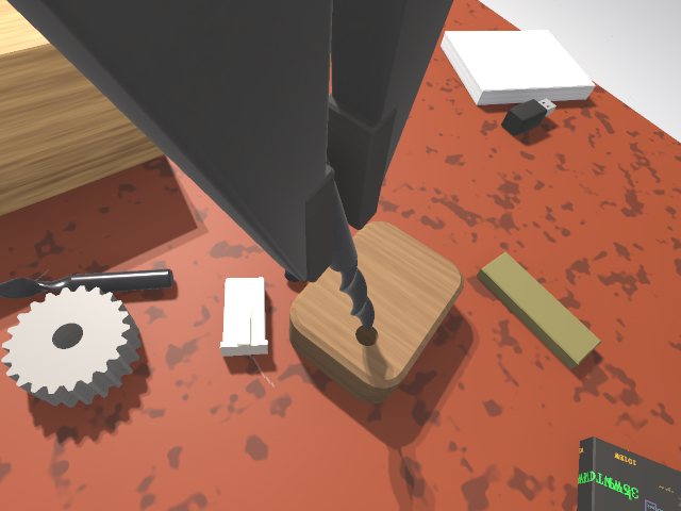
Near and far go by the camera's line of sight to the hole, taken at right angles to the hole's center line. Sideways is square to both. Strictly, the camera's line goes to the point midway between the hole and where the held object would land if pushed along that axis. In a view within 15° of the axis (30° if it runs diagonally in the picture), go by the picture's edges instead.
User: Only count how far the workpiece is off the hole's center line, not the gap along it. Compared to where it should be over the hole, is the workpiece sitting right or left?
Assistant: left
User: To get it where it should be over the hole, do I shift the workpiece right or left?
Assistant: right
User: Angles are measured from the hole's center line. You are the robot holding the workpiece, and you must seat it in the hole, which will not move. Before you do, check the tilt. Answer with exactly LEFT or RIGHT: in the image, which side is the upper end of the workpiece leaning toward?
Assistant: LEFT
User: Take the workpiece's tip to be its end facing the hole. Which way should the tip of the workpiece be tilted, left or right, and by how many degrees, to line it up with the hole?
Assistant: Left, 14 degrees
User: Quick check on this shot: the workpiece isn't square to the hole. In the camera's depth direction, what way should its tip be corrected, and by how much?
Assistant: Toward the camera, 12°
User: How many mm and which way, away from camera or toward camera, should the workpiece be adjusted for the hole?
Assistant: 1.4 mm toward the camera.
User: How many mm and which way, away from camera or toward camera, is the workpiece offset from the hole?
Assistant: 1.4 mm away from the camera.
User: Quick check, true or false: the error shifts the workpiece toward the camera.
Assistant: False
